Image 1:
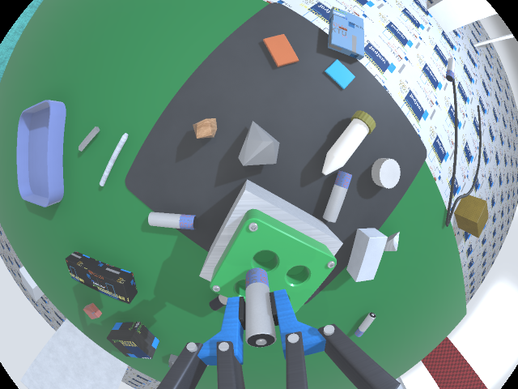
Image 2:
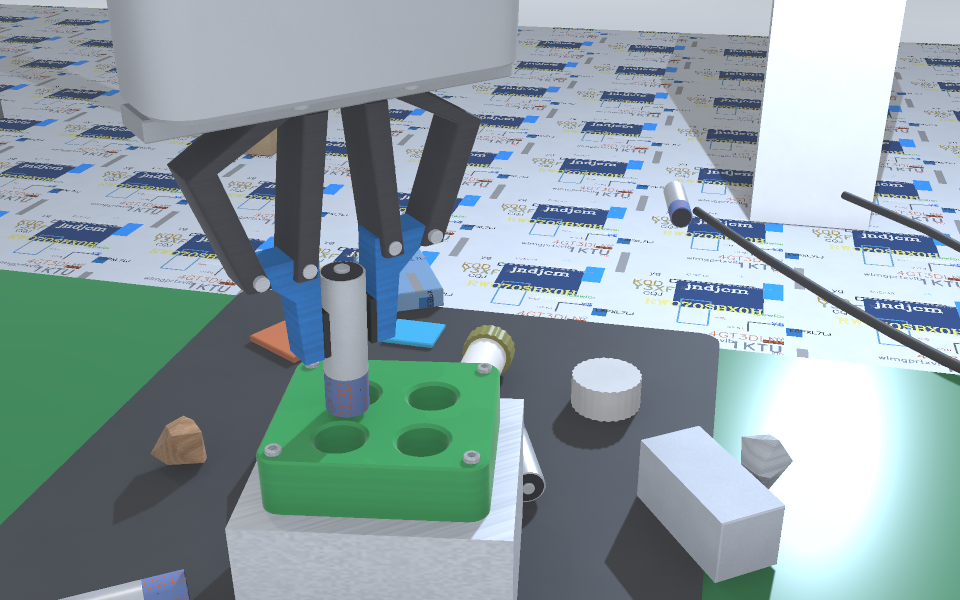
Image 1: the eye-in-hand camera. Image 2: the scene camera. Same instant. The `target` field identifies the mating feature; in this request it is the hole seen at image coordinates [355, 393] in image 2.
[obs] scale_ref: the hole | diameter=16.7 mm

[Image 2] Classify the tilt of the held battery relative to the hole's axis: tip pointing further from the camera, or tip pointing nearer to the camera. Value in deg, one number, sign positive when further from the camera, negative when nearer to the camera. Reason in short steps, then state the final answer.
Tip at (347,405)
50 mm back along its center line: (342,270)
If it were straight, that would be at (336,267)
The difference has a component of 3.6 px nearer to the camera
At about 1.33 px/mm, that's 3.6 / 1.33 = 2.7 mm
Its back end leans asin(2.7 / 50) = 3° that way, so its tip points further from the camera
Answer: 3
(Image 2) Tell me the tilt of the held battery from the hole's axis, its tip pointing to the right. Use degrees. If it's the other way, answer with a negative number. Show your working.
Tip at (347,405)
50 mm back along its center line: (342,270)
If it were straight, that would be at (336,267)
The difference has a component of 4.8 px to the right
At about 3.29 px/mm, that's 4.8 / 3.29 = 1.5 mm
Its back end leans asin(1.5 / 50) = 2° that way, so its tip points to the left
Answer: -2
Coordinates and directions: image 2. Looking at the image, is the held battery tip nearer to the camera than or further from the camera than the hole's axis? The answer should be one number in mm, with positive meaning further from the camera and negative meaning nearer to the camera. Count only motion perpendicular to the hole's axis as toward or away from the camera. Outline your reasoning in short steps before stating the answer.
Image 2: tip at (347,405), hole at (355,393)
Image 1: tip at (256,275), hole at (265,262)
Let g be the gap along the axis, d the offset away from image 2's camera, and s the offset to the right in image 2
s ≈ -2.8 mm
In image 2 it looks -3.9 mm out along the axis: 0.86 g + 0.51 d = -3.9
In image 1 it looks 8.3 mm out along the axis: 0.55 g - 0.77 d + 0.33 s = 8.3
Solving: g = 1.8 mm, d = -10.7 mm
Answer: -10.7
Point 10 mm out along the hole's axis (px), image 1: (266,271)
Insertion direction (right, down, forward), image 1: [-0.04, -0.26, 0.97]
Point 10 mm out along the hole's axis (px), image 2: (353,367)
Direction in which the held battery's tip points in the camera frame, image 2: [-0.03, 0.88, 0.48]
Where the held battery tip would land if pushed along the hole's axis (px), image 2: (348,410)
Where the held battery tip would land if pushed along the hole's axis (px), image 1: (256,274)
